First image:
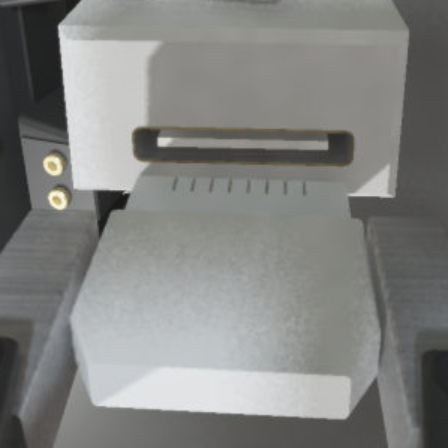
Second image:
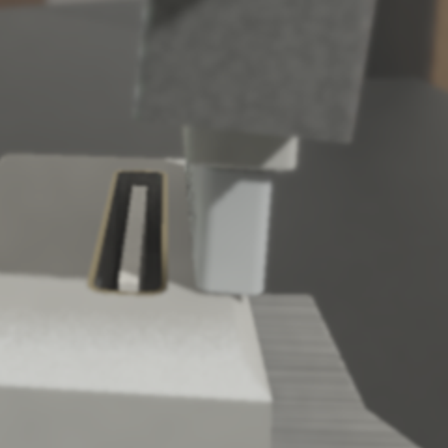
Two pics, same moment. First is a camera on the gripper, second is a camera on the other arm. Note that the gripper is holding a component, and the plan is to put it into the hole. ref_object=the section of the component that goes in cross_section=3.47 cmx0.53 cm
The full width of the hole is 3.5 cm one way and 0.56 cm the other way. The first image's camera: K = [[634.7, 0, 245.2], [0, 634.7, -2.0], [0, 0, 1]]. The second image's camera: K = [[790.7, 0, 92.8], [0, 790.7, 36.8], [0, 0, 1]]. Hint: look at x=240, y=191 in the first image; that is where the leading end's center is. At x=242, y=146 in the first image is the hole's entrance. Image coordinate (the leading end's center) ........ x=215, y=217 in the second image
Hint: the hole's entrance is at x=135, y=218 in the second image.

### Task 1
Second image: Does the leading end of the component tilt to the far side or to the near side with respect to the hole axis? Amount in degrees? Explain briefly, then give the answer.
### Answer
If it were straight, the component would be seen about 71° from end-on
It's seen about 70° from end-on
Its tail end leans 71 - 70 = 1° to the near side, so its leading end points to the far side
Answer: far side, 1°
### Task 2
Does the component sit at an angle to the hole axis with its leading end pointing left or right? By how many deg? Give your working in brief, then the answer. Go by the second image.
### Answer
Leading end at x=215, y=217
10 mm back along its center line: x=222, y=120
If it were straight, that would be at x=218, y=120
The difference has a component of 3.6 px right
At about 10.19 px/mm, that's 3.6 / 10.19 = 0.4 mm
Its tail end leans asin(0.4 / 10) = 2° that way, so its leading end points left
Answer: left, 2°
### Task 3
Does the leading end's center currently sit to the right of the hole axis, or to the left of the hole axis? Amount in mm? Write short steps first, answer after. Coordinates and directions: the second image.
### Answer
Leading end at x=215, y=217, hole at x=135, y=218
Gap along the axis ≈ 0.6 mm
Pushed straight in, it lands at x=215, y=223
Its miss has a component of 80.4 px right
Scale that way ≈ 9.91 px/mm
Offset = 80.4 / 9.91 = 8.1 mm
Answer: right, 8.1 mm
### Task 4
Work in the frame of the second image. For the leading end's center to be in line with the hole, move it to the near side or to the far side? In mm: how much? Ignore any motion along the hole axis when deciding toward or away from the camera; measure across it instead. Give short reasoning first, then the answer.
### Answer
The second image: leading end at x=215, y=217, hole at x=135, y=218
The first image: leading end at x=240, y=191, hole at x=242, y=146
Let g be the gap along the axis, d the offset away from the second image's camera, and s the offset to the right in the second image
s ≈ 8.1 mm
In the second image it looks 0.4 mm out along the axis: 0.94 g + 0.33 d - 0.02 s = 0.4
In the first image it looks 0.3 mm across the axis (right is positive): 1.0 d + 0.06 s = 0.3
Solving: g = 0.7 mm, d = -0.2 mm
Answer: far side, 0.2 mm
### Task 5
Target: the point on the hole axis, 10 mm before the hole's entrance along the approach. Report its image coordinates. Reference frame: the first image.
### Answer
x=239, y=182
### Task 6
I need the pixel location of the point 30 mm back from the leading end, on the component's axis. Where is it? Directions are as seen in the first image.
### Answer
x=223, y=346
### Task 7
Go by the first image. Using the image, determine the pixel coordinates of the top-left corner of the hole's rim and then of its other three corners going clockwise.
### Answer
x=134, y=128, x=351, y=133, x=350, y=164, x=136, y=159
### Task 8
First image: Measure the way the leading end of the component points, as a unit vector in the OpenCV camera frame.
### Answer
[0.06, -0.34, 0.94]
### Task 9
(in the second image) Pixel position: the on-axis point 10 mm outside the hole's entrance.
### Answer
x=136, y=122
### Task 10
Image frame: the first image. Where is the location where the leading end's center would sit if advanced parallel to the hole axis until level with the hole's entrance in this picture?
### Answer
x=240, y=189
